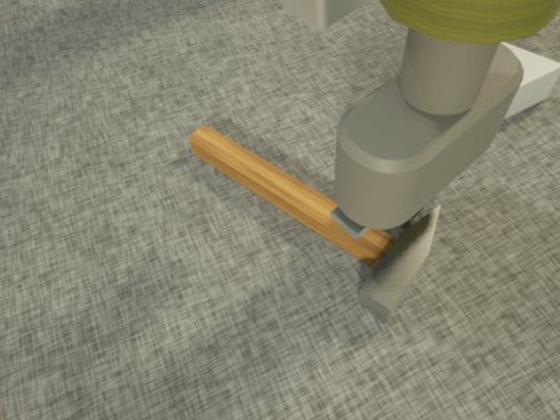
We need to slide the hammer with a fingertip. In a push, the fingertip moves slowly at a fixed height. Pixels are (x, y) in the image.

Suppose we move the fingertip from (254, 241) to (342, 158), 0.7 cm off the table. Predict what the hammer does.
It slides, and turns clockwise by about 45° (seen from above).
